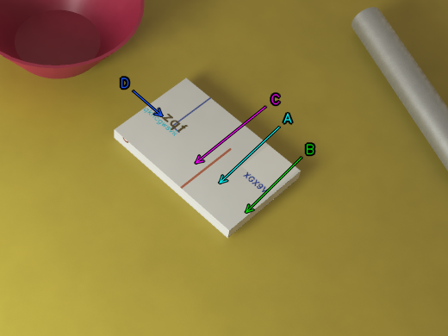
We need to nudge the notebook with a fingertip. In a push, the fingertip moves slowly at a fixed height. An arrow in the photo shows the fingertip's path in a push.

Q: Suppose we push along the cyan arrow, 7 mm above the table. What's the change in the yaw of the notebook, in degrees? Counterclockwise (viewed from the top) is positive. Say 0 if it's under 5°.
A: -35
